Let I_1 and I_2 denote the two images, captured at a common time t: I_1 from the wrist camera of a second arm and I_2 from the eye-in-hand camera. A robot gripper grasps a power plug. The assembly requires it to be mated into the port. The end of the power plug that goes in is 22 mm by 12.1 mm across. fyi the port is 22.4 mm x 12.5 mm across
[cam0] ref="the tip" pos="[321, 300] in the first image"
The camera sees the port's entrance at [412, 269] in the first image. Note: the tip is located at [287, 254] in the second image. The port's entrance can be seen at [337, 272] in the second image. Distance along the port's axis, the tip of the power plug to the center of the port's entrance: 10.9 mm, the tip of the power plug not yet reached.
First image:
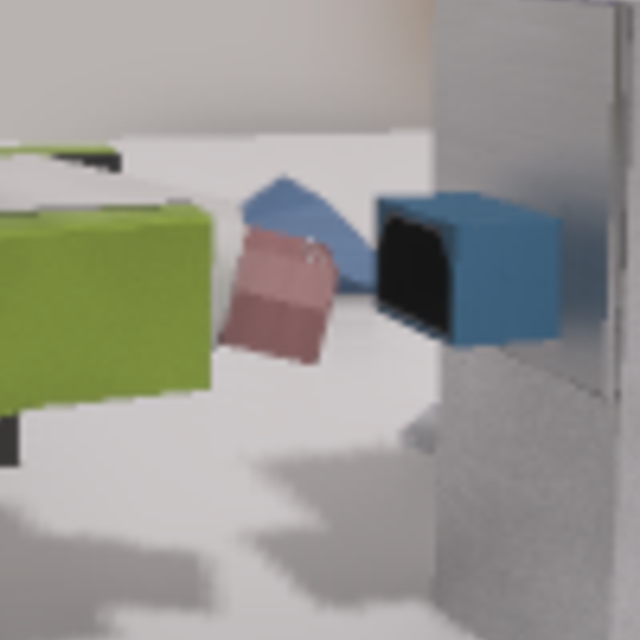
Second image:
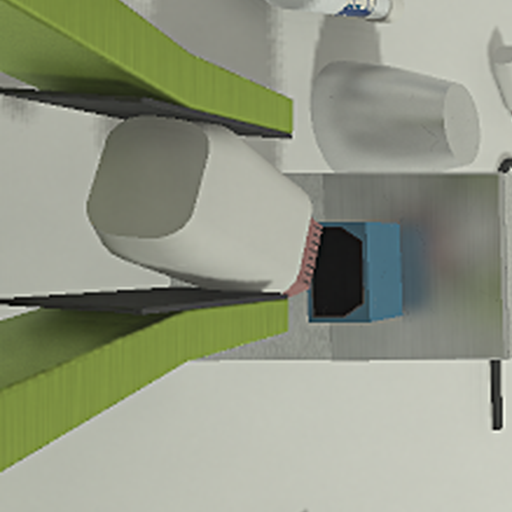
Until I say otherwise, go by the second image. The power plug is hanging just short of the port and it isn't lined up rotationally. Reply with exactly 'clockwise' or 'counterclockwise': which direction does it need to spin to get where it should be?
counterclockwise

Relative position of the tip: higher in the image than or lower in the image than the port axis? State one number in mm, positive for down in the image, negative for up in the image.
-5

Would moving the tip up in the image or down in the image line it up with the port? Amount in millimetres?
down, 5 mm

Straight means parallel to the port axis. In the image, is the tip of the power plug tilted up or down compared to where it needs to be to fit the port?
down

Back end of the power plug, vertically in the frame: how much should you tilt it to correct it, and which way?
16°, down

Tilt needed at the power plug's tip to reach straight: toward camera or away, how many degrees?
Toward, 15°

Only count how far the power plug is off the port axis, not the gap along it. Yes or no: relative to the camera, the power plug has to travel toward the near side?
Yes
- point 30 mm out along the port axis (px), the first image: [193, 284]
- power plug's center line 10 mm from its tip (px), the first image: [247, 283]
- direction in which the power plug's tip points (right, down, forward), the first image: [0.97, 0.23, 0.11]
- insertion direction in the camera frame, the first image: [0.93, -0.04, 0.37]
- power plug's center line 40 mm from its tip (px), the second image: [177, 191]
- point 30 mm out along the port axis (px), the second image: [238, 278]
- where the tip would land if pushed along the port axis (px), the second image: [319, 254]
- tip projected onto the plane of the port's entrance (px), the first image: [397, 295]

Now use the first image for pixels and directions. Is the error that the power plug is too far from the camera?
Yes

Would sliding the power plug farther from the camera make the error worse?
Yes
